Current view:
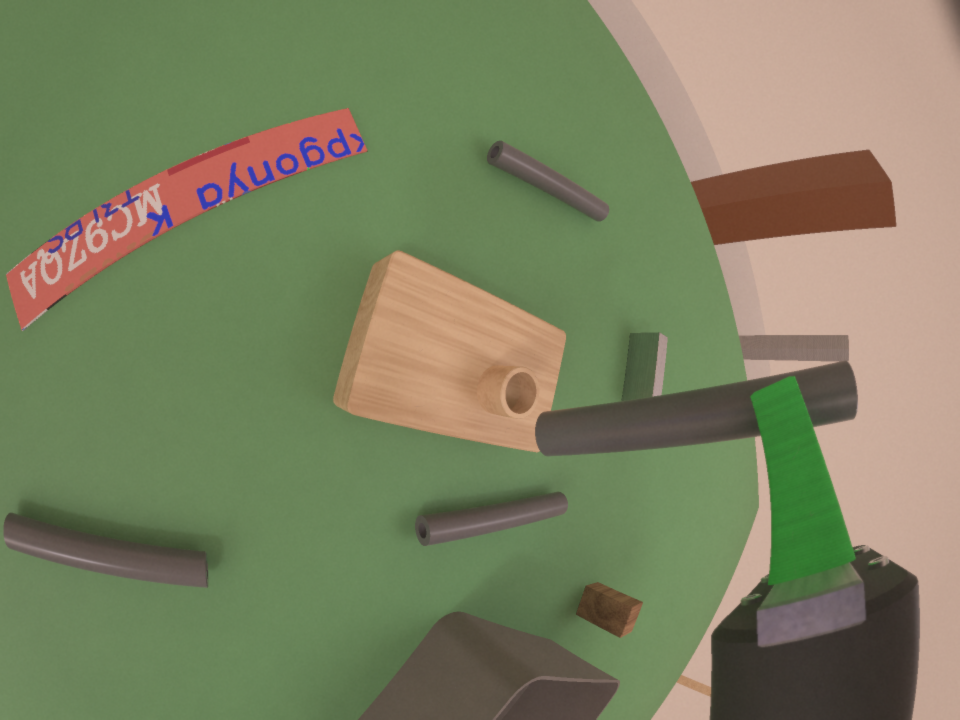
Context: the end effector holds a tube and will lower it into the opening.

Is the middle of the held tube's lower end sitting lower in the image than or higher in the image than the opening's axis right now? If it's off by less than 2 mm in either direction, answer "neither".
Lower
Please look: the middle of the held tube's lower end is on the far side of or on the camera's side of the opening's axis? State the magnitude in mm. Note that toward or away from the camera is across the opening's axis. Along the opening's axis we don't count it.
13 mm to the camera's side
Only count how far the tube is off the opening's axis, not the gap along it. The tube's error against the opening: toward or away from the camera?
Toward
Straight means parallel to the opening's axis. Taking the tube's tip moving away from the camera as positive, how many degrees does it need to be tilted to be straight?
10°
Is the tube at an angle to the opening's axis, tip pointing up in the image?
No
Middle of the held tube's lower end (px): [547, 433]
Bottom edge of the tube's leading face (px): [548, 456]
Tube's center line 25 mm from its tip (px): [611, 427]
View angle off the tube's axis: 58°
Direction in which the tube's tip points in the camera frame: [-0.74, 0.18, 0.64]
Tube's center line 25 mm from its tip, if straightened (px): [604, 445]
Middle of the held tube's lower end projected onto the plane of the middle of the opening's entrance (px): [494, 421]
